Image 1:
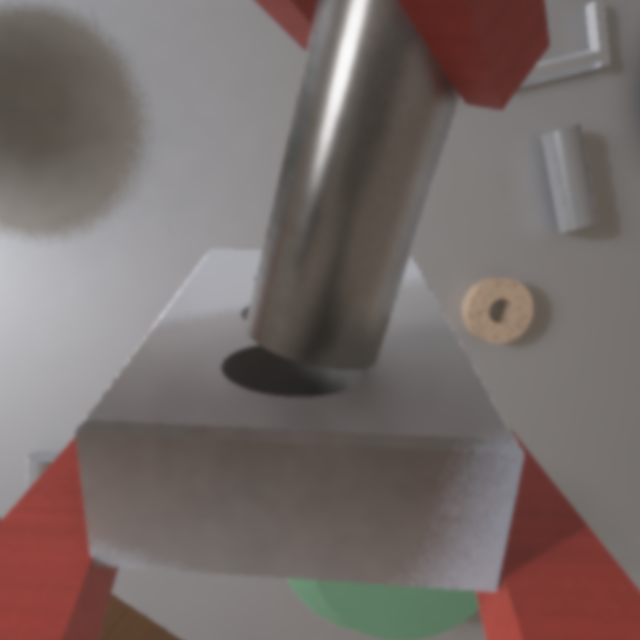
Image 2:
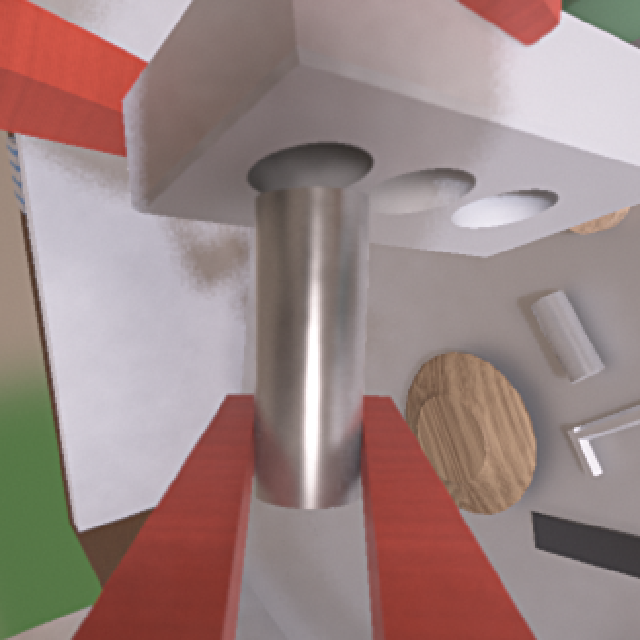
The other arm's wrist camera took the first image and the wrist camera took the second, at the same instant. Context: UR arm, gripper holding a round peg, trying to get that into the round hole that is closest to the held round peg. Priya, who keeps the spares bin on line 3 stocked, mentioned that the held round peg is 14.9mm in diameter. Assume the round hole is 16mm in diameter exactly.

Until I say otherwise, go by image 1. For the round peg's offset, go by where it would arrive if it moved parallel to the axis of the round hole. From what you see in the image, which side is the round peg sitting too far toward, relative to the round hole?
The right
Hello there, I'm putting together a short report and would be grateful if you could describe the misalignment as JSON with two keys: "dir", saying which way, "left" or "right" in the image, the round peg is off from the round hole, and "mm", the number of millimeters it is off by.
{"dir": "right", "mm": 1.8}
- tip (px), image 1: (311, 341)
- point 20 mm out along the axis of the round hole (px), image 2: (323, 330)
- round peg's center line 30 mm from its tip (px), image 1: (393, 37)
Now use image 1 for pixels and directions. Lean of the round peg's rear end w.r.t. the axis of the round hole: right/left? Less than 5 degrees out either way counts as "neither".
right
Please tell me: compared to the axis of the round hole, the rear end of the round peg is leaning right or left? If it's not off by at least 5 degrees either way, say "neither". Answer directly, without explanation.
right
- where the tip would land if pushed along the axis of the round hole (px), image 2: (310, 179)
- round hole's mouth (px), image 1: (293, 366)
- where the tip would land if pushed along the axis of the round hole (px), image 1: (310, 362)
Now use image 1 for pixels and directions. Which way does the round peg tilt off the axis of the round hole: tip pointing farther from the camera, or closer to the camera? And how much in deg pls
closer, 1 degree
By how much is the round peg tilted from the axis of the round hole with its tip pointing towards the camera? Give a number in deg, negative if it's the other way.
1
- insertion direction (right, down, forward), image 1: [-0.01, 0.91, 0.42]
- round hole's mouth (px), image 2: (309, 172)
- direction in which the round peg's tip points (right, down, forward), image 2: [0.00, -0.98, -0.19]
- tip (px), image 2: (312, 198)
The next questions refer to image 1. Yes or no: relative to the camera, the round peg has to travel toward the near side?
Yes
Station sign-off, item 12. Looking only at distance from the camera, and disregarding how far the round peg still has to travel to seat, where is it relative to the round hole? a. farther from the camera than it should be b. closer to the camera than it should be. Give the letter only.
a
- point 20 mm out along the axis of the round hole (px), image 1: (300, 174)
